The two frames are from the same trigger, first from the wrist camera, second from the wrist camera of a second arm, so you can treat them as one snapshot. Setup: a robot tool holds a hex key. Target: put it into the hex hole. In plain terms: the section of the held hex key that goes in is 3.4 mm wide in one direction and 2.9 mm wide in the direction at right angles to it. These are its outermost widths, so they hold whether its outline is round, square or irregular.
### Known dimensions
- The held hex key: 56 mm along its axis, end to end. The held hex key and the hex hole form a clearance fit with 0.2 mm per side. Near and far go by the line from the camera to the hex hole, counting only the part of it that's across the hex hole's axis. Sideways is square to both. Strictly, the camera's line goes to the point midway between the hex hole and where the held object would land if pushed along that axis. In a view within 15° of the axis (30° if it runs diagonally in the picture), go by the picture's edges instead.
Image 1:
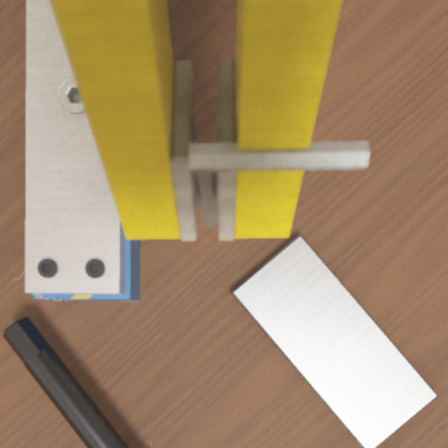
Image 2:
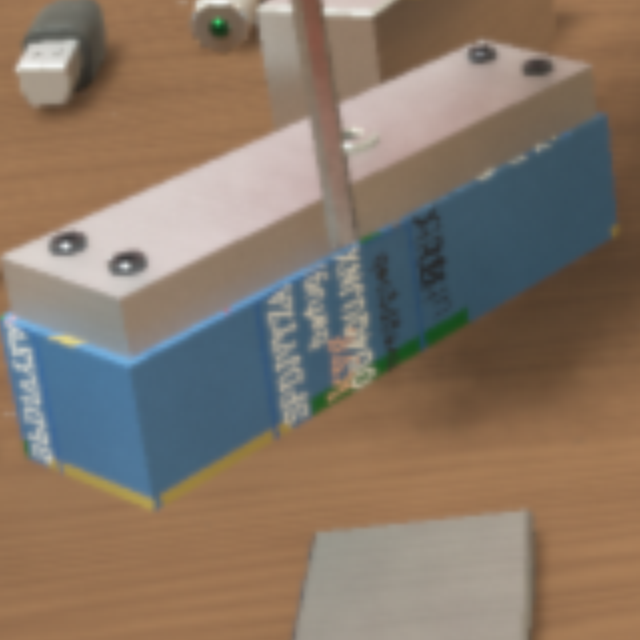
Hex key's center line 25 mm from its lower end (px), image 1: (208, 200)

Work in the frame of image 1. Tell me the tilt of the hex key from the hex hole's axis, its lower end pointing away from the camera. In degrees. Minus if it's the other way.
1.5
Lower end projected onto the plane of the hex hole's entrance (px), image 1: (210, 223)
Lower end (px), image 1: (210, 220)
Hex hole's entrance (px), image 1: (75, 94)

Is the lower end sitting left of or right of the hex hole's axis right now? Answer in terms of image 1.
Right
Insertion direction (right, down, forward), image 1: [0.03, -0.01, 1.00]

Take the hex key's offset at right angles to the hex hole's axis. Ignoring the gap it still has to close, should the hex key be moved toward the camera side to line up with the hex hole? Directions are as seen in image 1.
No

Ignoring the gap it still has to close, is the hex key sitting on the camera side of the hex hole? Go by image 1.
Yes
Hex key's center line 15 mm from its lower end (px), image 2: (325, 120)
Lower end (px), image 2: (344, 241)
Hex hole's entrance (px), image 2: (346, 134)
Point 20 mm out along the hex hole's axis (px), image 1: (47, 52)
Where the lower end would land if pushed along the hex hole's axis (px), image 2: (349, 273)
